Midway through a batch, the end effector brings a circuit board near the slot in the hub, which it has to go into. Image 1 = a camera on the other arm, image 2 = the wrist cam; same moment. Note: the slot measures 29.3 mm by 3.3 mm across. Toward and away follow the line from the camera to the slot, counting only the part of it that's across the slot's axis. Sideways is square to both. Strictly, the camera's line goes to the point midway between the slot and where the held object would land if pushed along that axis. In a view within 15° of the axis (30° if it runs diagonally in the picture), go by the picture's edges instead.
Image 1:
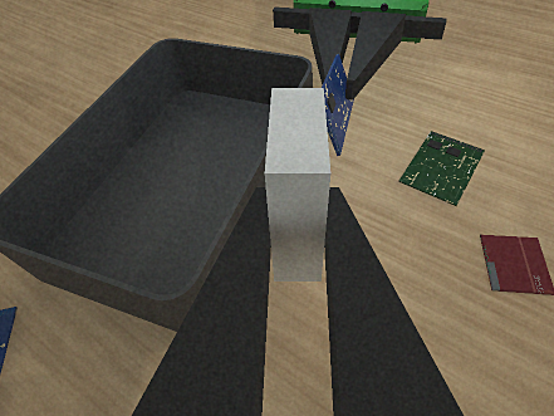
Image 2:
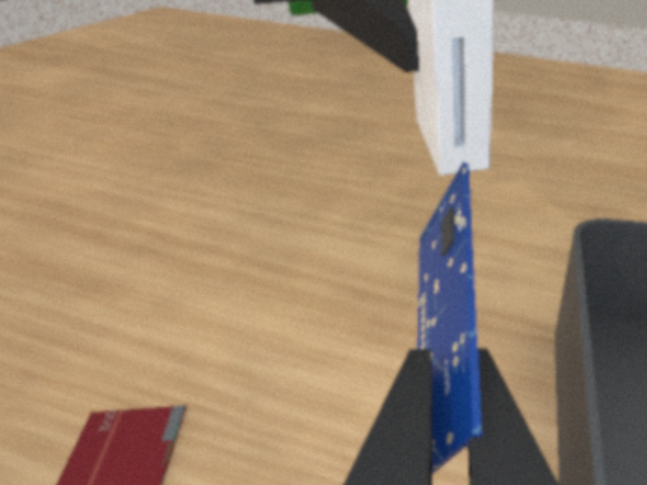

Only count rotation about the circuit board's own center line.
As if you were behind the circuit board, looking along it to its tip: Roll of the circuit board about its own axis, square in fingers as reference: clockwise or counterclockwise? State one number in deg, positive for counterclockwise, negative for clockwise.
-24
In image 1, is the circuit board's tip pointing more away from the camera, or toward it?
toward
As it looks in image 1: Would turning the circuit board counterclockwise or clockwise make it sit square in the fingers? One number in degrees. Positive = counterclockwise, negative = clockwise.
-24
